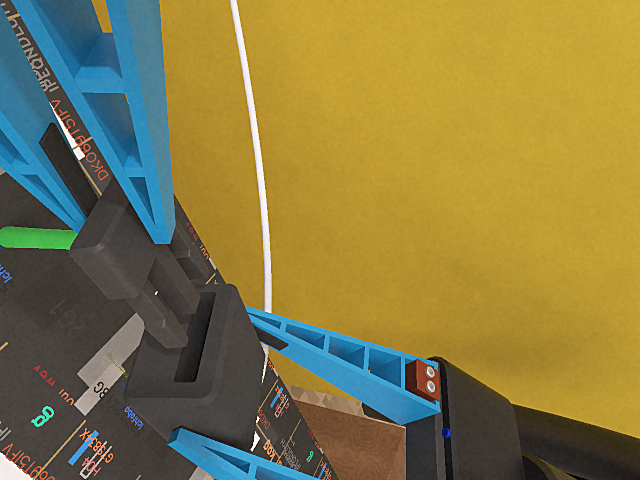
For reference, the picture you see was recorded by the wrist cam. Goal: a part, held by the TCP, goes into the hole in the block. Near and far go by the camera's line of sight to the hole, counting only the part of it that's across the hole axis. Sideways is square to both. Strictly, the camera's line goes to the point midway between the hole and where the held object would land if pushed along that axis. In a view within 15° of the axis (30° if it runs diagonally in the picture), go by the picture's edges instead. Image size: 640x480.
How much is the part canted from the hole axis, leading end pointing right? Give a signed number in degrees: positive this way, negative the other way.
3.0
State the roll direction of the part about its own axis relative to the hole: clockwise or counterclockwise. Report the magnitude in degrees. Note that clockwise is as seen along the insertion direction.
0.0 degrees
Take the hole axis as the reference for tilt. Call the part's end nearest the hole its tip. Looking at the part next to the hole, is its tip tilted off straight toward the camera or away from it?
Its tip is tilted off toward the camera.
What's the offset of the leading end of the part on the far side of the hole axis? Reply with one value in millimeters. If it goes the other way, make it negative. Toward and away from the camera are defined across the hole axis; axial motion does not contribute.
2.4
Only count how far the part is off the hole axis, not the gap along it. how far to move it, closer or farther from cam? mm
closer, 2.4 mm
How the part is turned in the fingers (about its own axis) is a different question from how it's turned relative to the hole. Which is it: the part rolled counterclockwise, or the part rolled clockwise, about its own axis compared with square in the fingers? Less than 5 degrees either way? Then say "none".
none
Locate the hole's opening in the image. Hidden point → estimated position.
(196, 334)
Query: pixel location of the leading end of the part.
(188, 306)
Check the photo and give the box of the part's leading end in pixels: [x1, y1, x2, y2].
[165, 270, 209, 348]
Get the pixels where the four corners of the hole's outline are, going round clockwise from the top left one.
(196, 292), (216, 291), (195, 382), (173, 382)
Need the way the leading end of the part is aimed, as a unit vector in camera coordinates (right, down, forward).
[0.23, 0.70, 0.68]
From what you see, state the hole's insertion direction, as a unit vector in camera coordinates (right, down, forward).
[0.11, 0.65, 0.75]
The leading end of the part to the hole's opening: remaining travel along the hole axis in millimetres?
11.6 mm
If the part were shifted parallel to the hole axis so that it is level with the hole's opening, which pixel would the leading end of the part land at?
(199, 325)
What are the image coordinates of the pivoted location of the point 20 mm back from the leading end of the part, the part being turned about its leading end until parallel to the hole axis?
(166, 269)
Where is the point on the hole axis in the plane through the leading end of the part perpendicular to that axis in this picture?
(185, 316)
